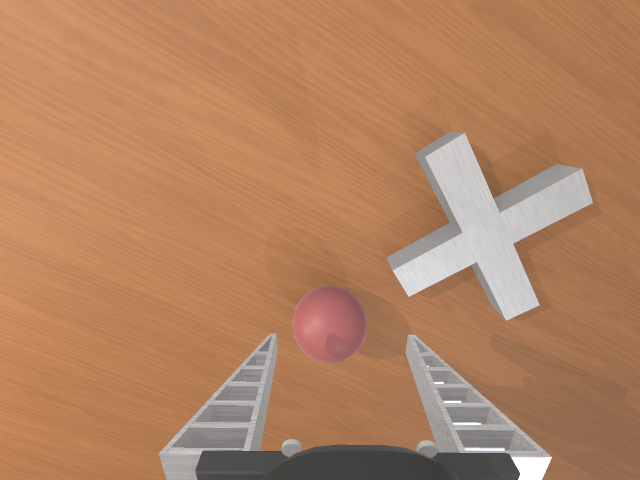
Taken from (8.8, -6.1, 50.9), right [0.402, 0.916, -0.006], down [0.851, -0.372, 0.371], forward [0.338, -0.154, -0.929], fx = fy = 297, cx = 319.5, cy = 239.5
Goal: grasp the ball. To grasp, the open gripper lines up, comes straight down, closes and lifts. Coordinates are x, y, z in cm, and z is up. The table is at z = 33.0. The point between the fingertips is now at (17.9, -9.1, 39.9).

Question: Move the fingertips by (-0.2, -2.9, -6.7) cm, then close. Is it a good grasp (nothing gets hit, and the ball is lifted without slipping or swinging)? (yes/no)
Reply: no

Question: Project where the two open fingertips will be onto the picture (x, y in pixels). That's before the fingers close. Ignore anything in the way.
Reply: (251, 286) and (338, 286)

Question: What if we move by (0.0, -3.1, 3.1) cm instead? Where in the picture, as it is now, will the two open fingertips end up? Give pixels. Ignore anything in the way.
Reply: (193, 425) and (350, 426)

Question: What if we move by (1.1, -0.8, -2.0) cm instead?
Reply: (278, 338) and (388, 339)

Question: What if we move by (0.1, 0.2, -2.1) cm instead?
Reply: (286, 315) and (400, 315)

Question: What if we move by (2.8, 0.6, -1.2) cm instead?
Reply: (314, 362) and (428, 362)
